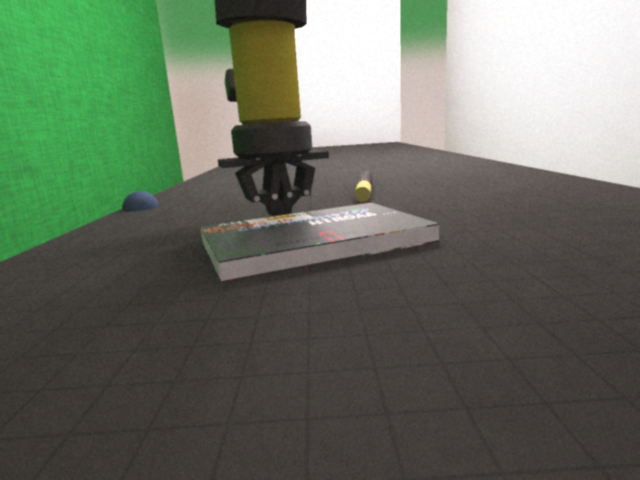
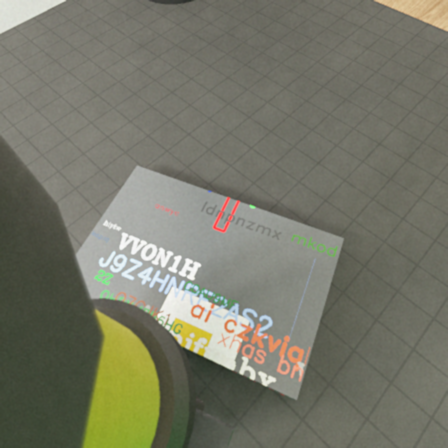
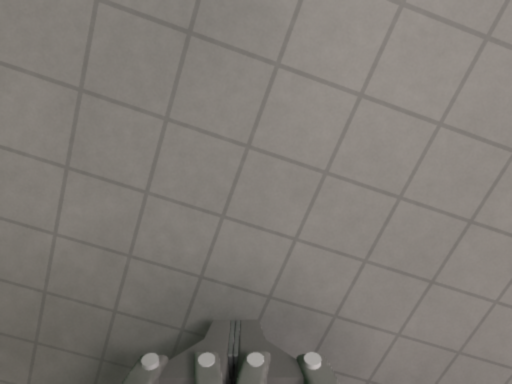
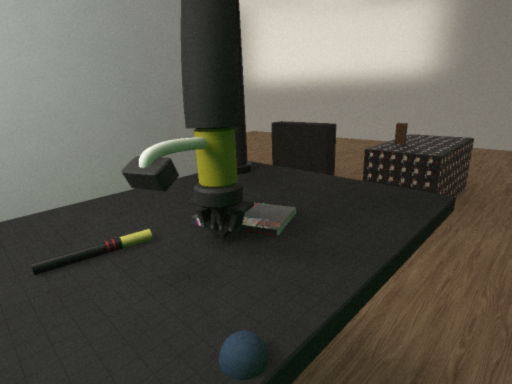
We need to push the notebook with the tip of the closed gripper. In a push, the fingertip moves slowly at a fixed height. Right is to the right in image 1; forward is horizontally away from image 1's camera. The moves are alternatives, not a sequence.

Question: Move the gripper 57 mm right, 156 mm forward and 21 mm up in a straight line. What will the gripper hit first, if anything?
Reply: Nothing

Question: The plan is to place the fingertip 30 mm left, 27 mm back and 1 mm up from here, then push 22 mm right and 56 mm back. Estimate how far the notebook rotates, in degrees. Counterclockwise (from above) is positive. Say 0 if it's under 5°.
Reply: 28

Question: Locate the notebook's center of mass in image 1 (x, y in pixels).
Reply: (313, 233)
